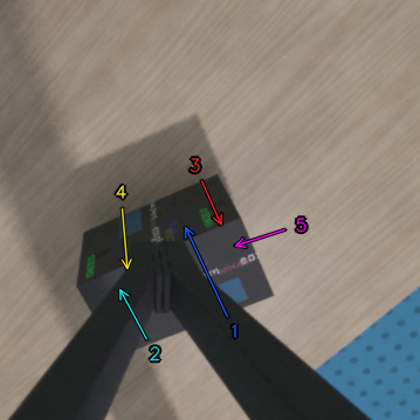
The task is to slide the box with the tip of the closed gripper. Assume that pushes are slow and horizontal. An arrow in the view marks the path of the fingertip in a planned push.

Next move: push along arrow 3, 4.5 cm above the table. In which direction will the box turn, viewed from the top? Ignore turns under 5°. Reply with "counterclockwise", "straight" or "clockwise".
clockwise

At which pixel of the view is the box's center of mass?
[169, 260]

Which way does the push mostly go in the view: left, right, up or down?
down
